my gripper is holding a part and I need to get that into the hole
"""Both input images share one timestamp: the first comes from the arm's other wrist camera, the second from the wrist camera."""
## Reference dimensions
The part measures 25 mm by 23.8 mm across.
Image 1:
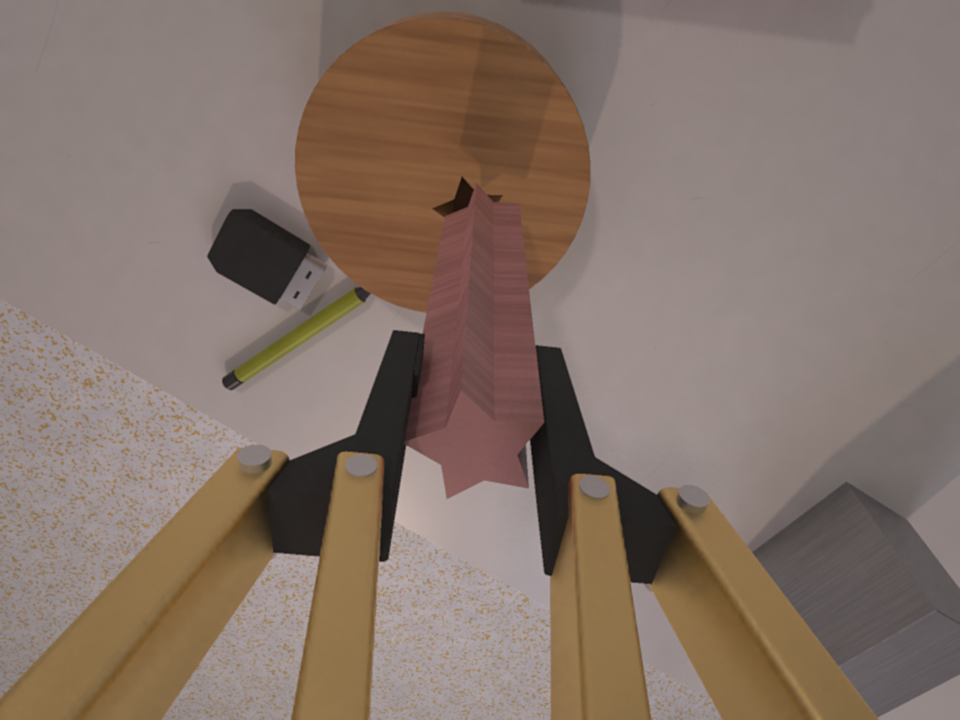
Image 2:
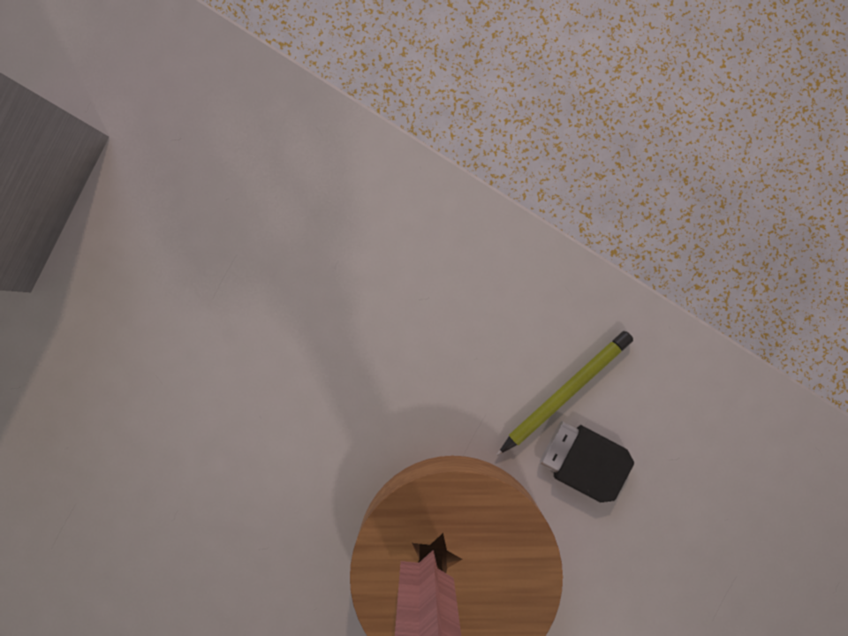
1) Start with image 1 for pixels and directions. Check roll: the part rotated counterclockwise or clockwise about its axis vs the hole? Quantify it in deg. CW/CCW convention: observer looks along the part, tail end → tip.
0°
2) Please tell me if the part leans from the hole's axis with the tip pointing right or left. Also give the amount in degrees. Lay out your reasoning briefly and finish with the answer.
Tip at [484, 221]
50 mm back along its center line: [481, 286]
If it were straight, that would be at [483, 287]
The difference has a component of 2.0 px left
At about 3.78 px/mm, that's 2.0 / 3.78 = 0.5 mm
Its tail end leans asin(0.5 / 50) = 1° that way, so its tip points right
So: 1° right
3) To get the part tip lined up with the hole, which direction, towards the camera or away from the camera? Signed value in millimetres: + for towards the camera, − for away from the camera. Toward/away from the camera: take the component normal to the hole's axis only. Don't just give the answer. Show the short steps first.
Image 1: tip at [484, 221], hole at [469, 213]
Image 2: tip at [424, 578], hole at [434, 559]
Let g be the gap along the axis, d the offset away from image 1's camera, and s the offset to the right in image 1
s ≈ 5.1 mm
In image 1 it looks 2.4 mm out along the axis: 0.33 g + 0.94 d - 0.03 s = 2.4
In image 2 it looks 7.5 mm out along the axis: 0.39 g - 0.92 d + 0.05 s = 7.5
Solving: g = 13.7 mm, d = -2.1 mm
So: -2.1
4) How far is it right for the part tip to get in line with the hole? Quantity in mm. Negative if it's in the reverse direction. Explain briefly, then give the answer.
Tip at [484, 221], hole at [469, 213]
Gap along the axis ≈ 13.7 mm
Pushed straight in, it lands at [484, 207]
Its miss has a component of 14.4 px right
Scale that way ≈ 2.84 px/mm
Offset = 14.4 / 2.84 = 5.1 mm
So: -5.1
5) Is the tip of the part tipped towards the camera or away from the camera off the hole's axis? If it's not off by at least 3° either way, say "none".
none
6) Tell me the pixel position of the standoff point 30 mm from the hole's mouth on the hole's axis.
[467, 245]
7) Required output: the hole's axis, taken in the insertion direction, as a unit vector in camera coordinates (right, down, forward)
[0.01, -0.54, 0.84]
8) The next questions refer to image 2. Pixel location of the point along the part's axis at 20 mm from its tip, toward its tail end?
[424, 600]
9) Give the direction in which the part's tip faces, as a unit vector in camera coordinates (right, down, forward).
[-0.01, 0.01, 1.00]
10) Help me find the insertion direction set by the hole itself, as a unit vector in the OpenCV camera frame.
[0.00, 0.01, 1.00]
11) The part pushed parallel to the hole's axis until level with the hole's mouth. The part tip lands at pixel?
[424, 564]
